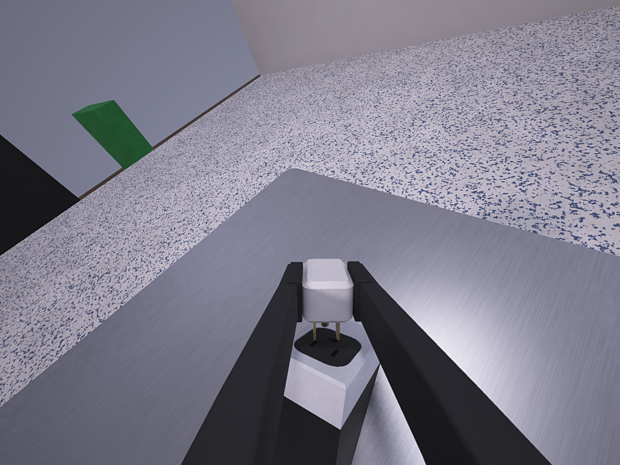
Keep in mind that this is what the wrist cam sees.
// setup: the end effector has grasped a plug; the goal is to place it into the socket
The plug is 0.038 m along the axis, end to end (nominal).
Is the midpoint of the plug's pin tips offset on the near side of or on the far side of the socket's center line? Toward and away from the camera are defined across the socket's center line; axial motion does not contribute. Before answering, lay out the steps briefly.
Tip at (325, 331), socket at (328, 344)
Gap along the axis ≈ 3.0 mm
Pushed straight in, it lands at (324, 336)
Its miss has a component of 7.2 px to the far side
Scale that way ≈ 0.91 px/mm
Offset = 7.2 / 0.91 = 7.9 mm
Answer: far side
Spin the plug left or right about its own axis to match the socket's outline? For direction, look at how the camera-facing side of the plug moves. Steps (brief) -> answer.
Across its tip, its midline runs from (313, 331) to (337, 331)
Matched to the socket, that would run from (314, 327) to (336, 335)
So it's rolled about 32° right
Answer: left
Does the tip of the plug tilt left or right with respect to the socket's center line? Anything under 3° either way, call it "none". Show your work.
Tip at (325, 331)
30 mm back along its center line: (325, 282)
If it were straight, that would be at (331, 280)
The difference has a component of 5.7 px left
At about 1.81 px/mm, that's 5.7 / 1.81 = 3.1 mm
Its back end leans asin(3.1 / 30) = 6° that way, so its tip points right
Answer: right
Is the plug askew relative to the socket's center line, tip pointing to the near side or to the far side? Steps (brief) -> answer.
Tip at (325, 331)
30 mm back along its center line: (325, 282)
If it were straight, that would be at (331, 280)
The difference has a component of 2.2 px to the near side
At about 0.5 px/mm, that's 2.2 / 0.5 = 4.4 mm
Its back end leans asin(4.4 / 30) = 8° that way, so its tip points to the far side
Answer: far side
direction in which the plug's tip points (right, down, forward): [0.01, 0.97, 0.22]
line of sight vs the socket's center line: 61°
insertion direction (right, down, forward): [-0.12, 0.99, 0.09]
